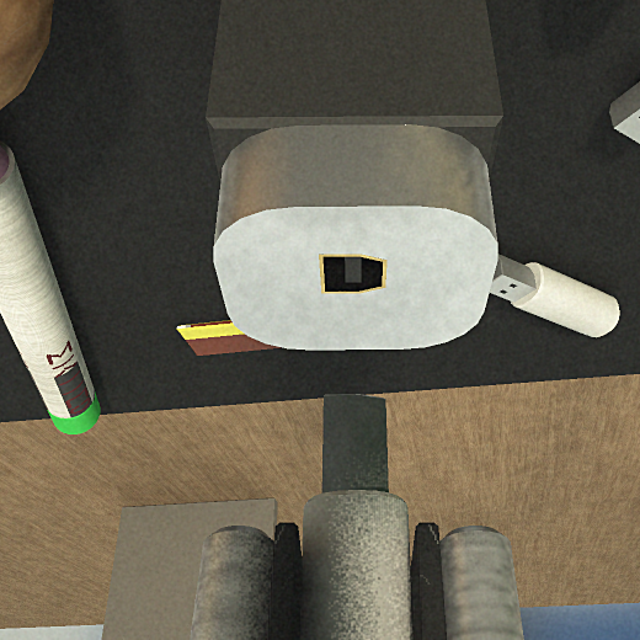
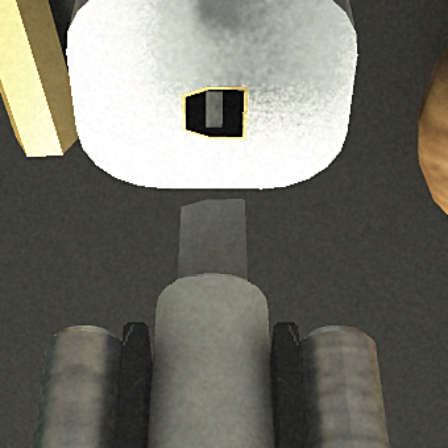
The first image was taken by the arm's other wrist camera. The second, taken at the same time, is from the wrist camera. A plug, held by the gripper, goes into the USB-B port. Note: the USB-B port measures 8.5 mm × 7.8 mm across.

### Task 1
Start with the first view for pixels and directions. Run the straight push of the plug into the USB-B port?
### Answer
Yes. It's lined up and straight, so slide it straight in.
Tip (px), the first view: [354, 407]
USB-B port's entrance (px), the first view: [353, 274]
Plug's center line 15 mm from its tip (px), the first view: [355, 533]
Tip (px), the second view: [212, 221]
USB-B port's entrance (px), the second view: [214, 113]
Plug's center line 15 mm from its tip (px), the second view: [211, 333]
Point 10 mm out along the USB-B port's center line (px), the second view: [213, 166]
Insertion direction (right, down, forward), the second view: [0.01, -0.61, 0.79]
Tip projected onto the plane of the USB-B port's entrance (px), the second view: [214, 112]
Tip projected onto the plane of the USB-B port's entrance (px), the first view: [353, 275]
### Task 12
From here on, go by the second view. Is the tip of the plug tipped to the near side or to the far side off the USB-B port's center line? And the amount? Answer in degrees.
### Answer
0.4 degrees to the far side
